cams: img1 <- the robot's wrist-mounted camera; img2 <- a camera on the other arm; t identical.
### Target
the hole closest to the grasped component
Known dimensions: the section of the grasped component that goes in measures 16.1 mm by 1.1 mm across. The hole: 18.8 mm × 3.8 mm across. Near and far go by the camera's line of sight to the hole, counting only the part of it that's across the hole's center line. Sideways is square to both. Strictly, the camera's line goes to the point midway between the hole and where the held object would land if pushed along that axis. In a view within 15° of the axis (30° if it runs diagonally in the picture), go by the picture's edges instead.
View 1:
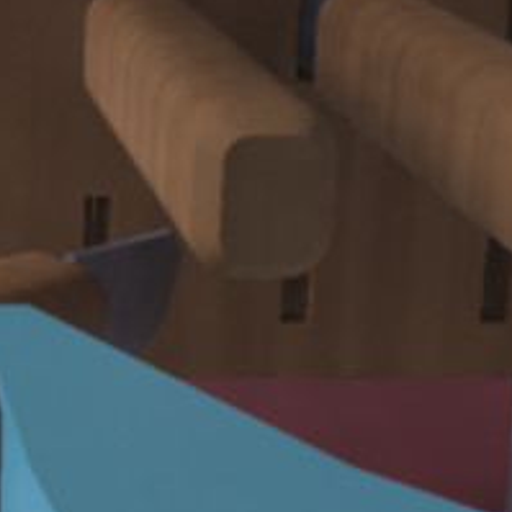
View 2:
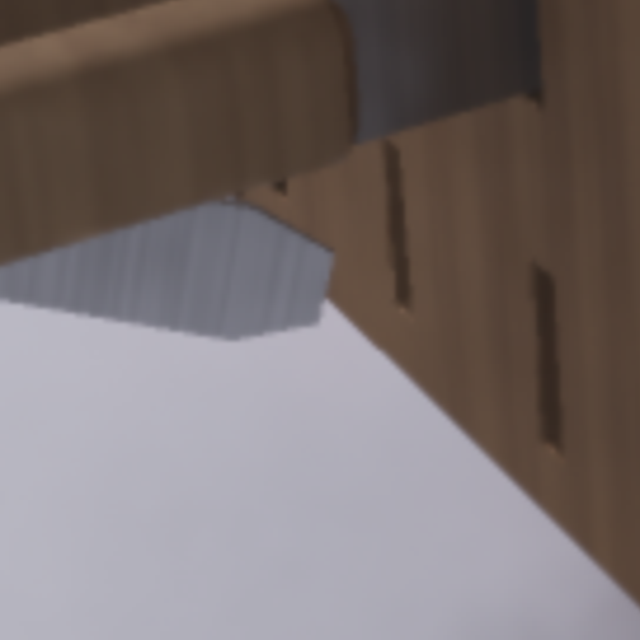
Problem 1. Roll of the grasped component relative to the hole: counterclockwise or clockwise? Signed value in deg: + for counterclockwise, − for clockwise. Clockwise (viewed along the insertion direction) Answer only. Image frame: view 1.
-11.8
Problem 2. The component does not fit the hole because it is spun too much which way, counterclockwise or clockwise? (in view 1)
clockwise
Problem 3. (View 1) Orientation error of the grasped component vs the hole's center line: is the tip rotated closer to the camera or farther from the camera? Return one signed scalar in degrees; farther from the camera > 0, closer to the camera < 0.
+27.2
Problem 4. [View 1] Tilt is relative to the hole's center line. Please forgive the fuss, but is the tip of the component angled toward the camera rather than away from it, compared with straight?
No
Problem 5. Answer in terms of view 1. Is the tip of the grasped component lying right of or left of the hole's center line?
right
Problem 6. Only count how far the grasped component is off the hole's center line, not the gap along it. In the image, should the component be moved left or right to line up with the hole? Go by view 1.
Left
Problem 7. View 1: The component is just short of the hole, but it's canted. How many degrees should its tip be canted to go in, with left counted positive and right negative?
+18.2°
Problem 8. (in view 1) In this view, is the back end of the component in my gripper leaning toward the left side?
Yes
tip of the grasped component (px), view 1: (171, 284)
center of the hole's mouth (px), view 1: (97, 260)
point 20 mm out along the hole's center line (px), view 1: (124, 318)
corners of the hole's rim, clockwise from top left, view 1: (86, 195), (113, 195), (108, 323), (81, 323)
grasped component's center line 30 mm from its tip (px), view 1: (98, 311)
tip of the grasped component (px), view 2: (326, 287)
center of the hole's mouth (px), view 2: (396, 228)
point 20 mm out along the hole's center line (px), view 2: (212, 286)
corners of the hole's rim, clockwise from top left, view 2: (380, 136), (398, 151), (411, 318), (393, 301)
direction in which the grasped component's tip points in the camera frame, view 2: [0.99, 0.16, -0.05]
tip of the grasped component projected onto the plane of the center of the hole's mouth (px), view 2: (434, 252)
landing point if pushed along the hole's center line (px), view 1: (153, 253)
